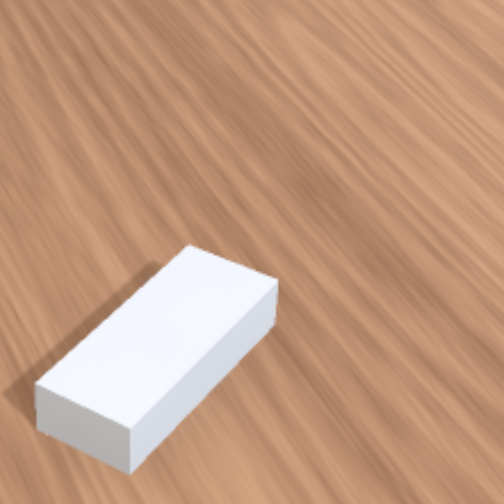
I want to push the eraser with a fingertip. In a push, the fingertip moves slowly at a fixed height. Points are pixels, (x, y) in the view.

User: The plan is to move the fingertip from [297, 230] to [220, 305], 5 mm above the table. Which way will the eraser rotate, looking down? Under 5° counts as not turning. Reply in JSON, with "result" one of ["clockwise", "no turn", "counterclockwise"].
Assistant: {"result": "no turn"}
